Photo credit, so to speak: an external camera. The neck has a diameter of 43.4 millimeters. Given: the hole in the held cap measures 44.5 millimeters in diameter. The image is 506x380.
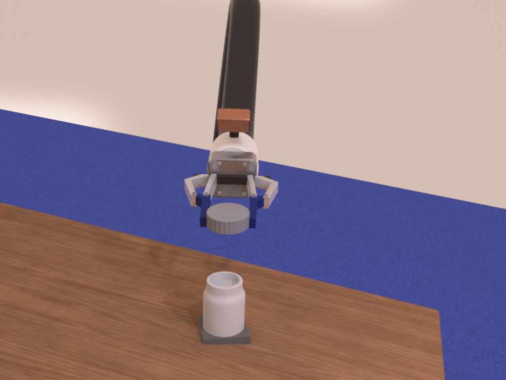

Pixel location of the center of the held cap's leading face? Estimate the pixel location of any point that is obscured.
(227, 224)
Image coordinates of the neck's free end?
(224, 279)
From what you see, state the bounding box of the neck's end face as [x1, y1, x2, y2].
[207, 271, 242, 287]
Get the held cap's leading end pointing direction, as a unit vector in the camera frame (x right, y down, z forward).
[-0.03, 0.91, 0.41]
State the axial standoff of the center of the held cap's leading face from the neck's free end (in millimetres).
71.2 mm
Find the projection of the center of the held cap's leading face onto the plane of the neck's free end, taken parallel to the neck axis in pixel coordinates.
(226, 279)
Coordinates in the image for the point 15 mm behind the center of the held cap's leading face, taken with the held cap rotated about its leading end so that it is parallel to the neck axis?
(228, 212)
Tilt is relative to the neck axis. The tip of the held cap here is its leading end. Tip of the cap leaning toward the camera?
No
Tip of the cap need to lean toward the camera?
Yes
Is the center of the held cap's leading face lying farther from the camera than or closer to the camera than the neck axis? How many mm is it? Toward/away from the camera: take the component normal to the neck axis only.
Hard to tell from this view: probably between 7.0 mm closer and 4.0 mm farther. I'd look again from closer, or from another side.
